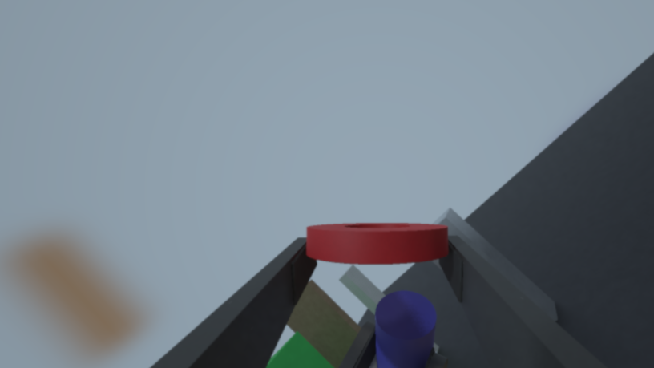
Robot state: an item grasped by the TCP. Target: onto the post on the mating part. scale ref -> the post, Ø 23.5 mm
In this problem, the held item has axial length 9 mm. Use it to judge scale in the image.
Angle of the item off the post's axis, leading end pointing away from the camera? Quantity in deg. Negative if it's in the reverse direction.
-29
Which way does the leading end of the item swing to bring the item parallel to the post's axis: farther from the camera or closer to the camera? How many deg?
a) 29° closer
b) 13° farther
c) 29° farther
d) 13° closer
c
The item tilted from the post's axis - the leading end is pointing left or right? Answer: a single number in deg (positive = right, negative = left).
1
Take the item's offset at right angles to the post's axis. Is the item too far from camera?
Yes
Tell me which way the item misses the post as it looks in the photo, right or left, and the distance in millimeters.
Left, 10.7 millimeters
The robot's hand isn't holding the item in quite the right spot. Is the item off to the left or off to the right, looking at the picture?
It's off to the left.
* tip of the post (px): (405, 313)
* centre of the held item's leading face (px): (377, 251)
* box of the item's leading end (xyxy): [306, 243, 448, 264]
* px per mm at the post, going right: 2.6
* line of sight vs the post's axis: 42°
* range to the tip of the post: 12.4 cm
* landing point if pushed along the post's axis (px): (378, 300)
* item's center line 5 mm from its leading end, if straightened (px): (377, 240)
